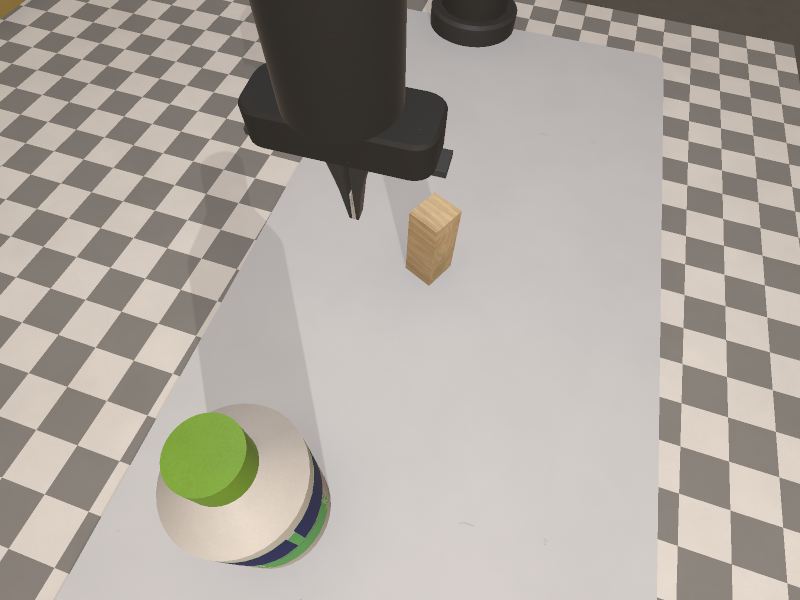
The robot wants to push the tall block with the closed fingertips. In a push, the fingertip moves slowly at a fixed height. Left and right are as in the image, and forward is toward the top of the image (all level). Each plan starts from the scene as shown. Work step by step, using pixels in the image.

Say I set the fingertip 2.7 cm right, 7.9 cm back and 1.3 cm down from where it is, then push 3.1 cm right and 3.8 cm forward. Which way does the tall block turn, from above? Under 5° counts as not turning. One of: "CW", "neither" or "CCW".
Center of mass: [431, 241]
Path: [392, 317] to [436, 271]
Looking along the push, its line passes 1.0 cm right of the center of mass.
Pushing on the right turns it counterclockwise.
Answer: CCW

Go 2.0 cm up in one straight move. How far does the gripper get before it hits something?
Path of the gripper's tip: [356, 214] to [354, 195]
Height above the table: 2.1 cm to 4.1 cm
Nothing is in the way.
Answer: All the way
